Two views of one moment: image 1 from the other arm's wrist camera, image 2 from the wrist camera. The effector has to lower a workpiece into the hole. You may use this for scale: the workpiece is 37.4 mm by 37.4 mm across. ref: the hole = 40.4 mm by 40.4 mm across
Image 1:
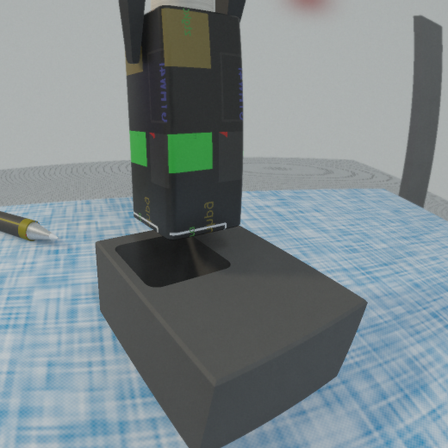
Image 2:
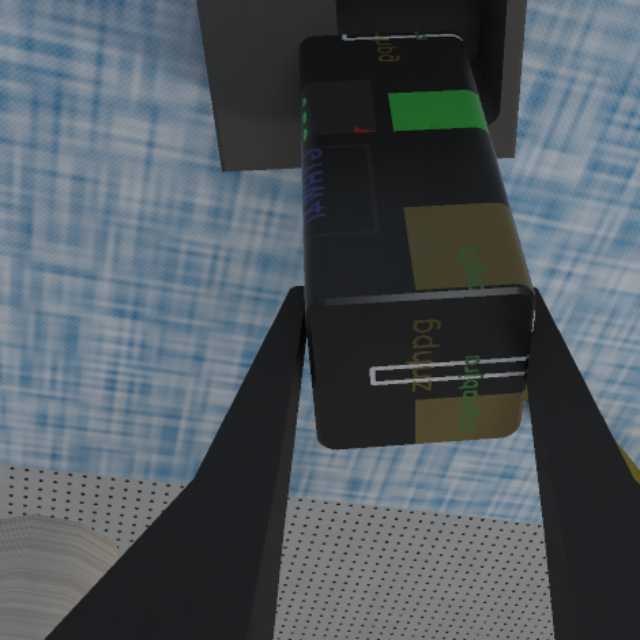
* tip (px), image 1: (185, 220)
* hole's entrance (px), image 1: (171, 256)
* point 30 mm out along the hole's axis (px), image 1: (173, 190)
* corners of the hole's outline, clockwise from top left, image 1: (111, 246), (185, 231), (235, 265), (150, 290)
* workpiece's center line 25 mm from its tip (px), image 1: (185, 166)
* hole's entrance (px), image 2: (421, 56)
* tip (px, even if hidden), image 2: (382, 105)
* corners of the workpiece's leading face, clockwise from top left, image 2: (301, 38), (460, 31), (454, 164), (312, 171)
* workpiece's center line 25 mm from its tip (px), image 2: (391, 165)
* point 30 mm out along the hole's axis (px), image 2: (435, 114)
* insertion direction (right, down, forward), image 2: [-0.10, -0.64, 0.76]
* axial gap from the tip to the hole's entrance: 12.5 mm
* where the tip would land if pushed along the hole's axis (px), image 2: (379, 81)
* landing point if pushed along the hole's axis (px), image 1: (184, 245)
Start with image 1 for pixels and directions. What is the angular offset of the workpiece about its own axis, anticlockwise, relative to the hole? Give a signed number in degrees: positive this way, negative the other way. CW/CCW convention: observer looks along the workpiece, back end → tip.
0.0
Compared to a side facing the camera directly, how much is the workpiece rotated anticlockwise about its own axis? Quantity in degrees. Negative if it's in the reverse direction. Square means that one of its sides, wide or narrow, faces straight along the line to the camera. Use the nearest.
32.2
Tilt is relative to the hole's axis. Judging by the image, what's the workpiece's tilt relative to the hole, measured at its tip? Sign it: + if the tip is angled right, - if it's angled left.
2.1°
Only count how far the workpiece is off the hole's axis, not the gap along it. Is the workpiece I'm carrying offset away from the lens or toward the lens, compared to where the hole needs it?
It's offset away from the lens.
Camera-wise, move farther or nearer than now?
Nearer
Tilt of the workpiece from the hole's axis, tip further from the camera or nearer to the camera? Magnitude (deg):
3.1 degrees nearer
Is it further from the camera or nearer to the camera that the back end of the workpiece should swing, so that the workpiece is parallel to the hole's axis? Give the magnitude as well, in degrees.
3.1 degrees nearer
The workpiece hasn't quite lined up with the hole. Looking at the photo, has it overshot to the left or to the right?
It has overshot to the right.
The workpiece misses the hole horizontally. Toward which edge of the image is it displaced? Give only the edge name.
right
